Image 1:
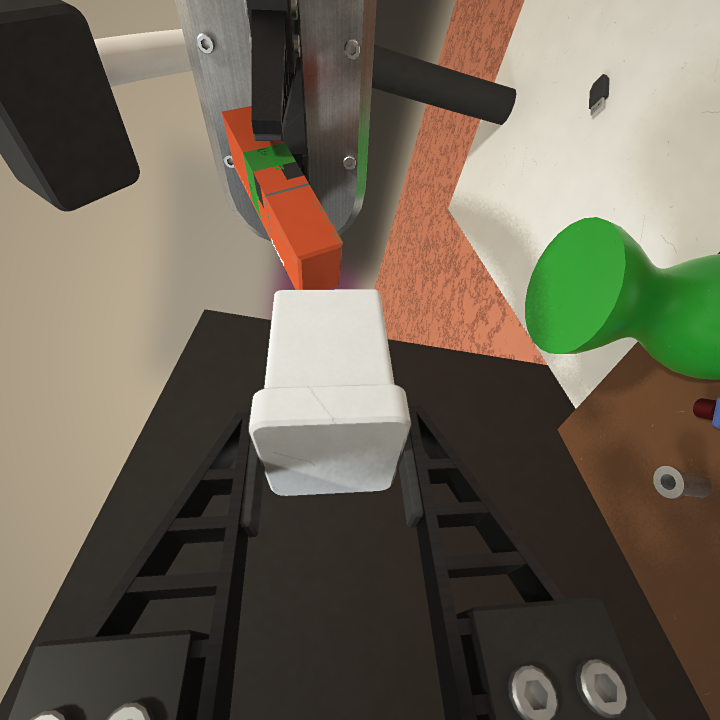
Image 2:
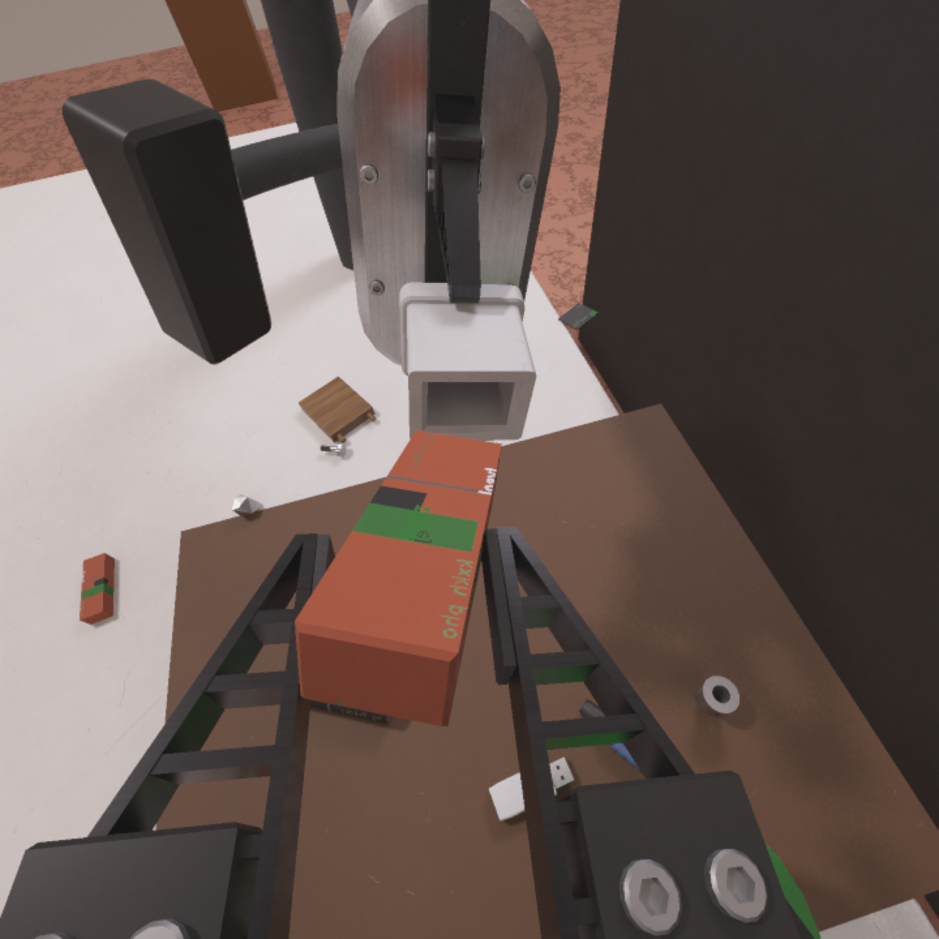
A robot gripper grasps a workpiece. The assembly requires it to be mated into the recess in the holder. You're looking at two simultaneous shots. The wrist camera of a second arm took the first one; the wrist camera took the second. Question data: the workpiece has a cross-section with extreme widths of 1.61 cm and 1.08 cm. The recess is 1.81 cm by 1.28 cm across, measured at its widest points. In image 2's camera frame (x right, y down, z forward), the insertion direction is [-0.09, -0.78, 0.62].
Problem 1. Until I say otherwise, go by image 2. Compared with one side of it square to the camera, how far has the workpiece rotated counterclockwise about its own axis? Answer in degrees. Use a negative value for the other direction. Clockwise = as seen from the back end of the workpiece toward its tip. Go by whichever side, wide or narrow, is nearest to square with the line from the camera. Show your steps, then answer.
Across its tip, its midline runs from (418,455) to (494,467)
Square to the camera, that would run from (420,447) to (492,475)
So it's rolled about 13° counterclockwise
Final answer: 13
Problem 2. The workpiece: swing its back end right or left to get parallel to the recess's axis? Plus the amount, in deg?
Right, 11 degrees
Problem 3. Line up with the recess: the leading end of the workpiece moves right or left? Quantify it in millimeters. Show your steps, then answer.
Tip at (456,461), recess at (469,408)
Gap along the axis ≈ 15.7 mm
Pushed straight in, it lands at (450,403)
Its miss has a component of 18.4 px left
Scale that way ≈ 4.72 px/mm
Offset = 18.4 / 4.72 = 3.9 mm
Final answer: Right, 3.9 mm
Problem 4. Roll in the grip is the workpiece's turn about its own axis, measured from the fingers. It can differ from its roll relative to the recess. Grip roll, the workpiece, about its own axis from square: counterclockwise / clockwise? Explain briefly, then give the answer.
Across its tip, its midline runs from (418,455) to (494,467)
Square in the fingers, that would run from (418,457) to (495,465)
So it's rolled about 4° clockwise
Final answer: Clockwise
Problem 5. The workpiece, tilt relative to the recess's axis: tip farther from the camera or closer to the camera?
Farther
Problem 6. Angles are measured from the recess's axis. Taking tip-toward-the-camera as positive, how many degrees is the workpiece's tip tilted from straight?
-26 degrees
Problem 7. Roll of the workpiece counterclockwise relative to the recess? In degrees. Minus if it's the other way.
-1
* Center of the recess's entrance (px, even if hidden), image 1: (329,335)
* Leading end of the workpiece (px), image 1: (321,274)
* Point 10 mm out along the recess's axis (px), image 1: (328,304)
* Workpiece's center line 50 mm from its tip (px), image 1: (247,136)
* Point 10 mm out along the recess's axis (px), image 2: (474,443)
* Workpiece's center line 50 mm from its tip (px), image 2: (373,677)
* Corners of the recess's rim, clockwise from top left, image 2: (427,386), (515,386), (507,428), (426,429)
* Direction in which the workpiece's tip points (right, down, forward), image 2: [0.14, -0.45, 0.88]
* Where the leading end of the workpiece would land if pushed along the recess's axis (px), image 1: (321,322)
